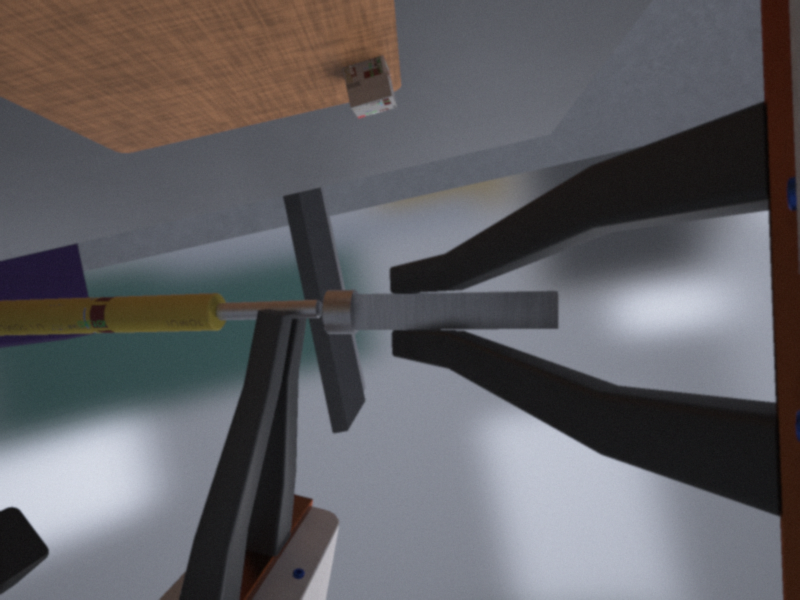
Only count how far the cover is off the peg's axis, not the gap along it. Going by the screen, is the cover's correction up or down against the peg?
The correction is up on the screen.
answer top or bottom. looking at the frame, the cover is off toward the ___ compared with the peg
bottom
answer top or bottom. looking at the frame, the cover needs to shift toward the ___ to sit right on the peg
top
